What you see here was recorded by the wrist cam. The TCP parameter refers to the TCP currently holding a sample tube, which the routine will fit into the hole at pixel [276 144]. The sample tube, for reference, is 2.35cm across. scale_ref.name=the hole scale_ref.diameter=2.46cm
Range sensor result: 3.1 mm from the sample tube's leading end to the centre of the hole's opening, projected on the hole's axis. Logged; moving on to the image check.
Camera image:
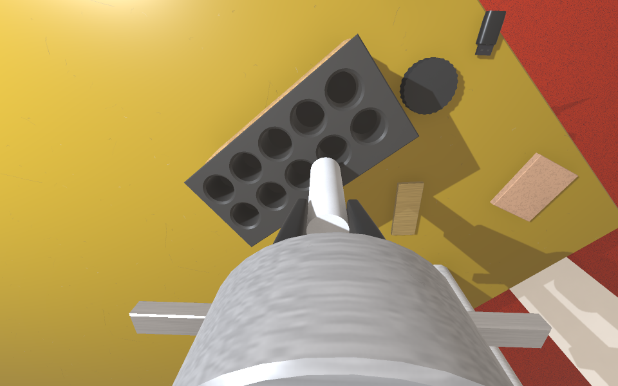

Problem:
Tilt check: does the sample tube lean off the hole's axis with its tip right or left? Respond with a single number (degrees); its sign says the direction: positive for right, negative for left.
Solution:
-2
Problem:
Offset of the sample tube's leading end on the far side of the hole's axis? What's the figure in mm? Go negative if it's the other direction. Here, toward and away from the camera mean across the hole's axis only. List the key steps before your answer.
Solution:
Tip at (325,170), hole at (276,144)
Gap along the axis ≈ 3.1 mm
Pushed straight in, it lands at (325,169)
Its miss has a component of 12.4 px farther from the camera
Scale that way ≈ 1.21 px/mm
Offset = 12.4 / 1.21 = 10.2 mm
So: 10.2
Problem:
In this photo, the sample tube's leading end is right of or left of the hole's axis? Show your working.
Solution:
Tip at (325,170), hole at (276,144)
Gap along the axis ≈ 3.1 mm
Pushed straight in, it lands at (325,169)
Its miss has a component of 53.5 px right
Scale that way ≈ 1.26 px/mm
Offset = 53.5 / 1.26 = 42.5 mm
So: right
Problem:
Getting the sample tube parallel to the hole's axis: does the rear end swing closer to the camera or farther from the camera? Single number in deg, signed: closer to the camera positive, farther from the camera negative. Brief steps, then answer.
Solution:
Tip at (325,170)
50 mm back along its center line: (326,205)
If it were straight, that would be at (326,198)
The difference has a component of 7.3 px farther from the camera
At about 1.43 px/mm, that's 7.3 / 1.43 = 5.1 mm
Its rear end leans asin(5.1 / 50) = 6° that way, so its tip points closer to the camera
So: 6
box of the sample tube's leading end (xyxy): [312, 158, 338, 182]
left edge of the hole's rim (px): (260,141)
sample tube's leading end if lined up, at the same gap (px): (275,145)
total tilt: 6°
